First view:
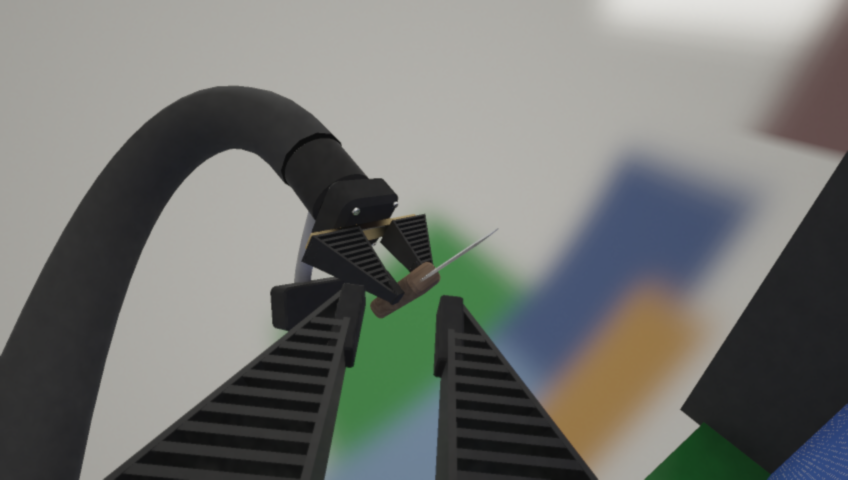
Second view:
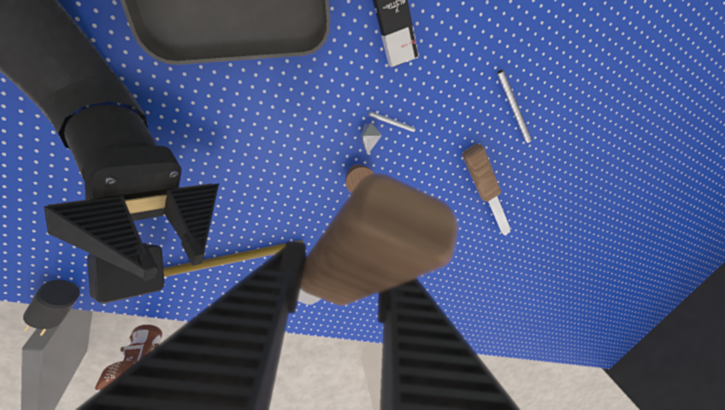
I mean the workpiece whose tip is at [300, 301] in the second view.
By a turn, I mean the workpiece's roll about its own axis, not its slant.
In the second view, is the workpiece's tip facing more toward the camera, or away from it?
Away
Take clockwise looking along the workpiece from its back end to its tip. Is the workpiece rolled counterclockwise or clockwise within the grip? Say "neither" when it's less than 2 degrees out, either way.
Clockwise
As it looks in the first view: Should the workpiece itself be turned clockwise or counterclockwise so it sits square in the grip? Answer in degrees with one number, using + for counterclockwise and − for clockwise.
-12
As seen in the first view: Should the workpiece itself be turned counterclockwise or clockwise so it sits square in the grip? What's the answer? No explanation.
Clockwise
